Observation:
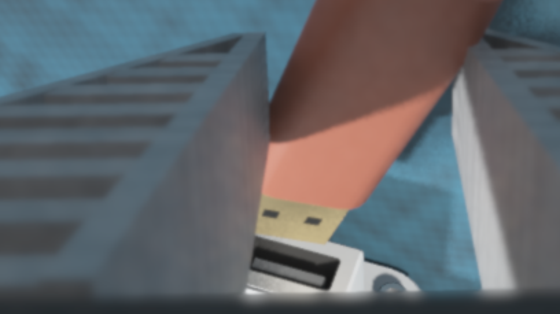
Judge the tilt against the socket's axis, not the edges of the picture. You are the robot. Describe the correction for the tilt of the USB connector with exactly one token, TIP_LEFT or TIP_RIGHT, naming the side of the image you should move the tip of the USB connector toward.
TIP_RIGHT
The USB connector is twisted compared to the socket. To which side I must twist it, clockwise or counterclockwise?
Clockwise
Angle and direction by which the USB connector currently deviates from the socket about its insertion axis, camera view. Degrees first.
18° counterclockwise
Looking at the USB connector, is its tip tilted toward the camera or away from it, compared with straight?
away
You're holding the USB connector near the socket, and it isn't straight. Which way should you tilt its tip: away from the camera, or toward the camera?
toward
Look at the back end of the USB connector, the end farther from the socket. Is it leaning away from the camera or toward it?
Toward it
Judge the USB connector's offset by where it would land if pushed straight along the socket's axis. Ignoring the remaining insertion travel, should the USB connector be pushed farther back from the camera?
No.
